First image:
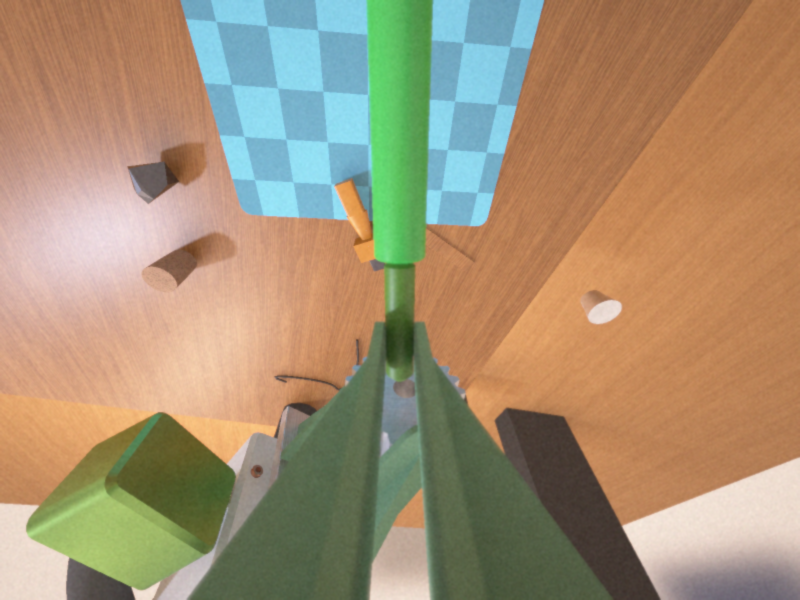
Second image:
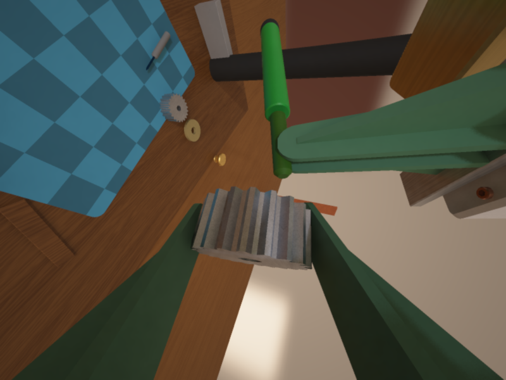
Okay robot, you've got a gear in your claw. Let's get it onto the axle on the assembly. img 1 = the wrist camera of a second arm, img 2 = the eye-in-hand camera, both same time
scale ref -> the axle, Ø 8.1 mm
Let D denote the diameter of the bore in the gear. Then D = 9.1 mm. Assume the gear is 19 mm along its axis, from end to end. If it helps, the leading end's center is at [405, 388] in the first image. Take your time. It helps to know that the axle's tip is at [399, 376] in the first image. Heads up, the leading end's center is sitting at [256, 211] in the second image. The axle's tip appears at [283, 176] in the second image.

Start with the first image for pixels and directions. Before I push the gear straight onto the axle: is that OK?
Not yet. Tilt the gear's tail end 6° right and 8° to the near side, pivoting on its leading end. Move the gear 1.9 mm left and 12.5 mm to the near side. Then guide it straight on.
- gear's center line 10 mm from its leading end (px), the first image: [402, 407]
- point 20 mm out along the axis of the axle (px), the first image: [399, 428]
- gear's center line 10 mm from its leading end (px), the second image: [253, 235]
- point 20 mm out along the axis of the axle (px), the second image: [287, 223]
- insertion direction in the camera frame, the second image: [-0.01, -0.91, 0.41]
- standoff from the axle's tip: 13.9 mm
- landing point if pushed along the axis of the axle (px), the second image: [256, 182]
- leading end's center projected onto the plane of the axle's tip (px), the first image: [405, 354]
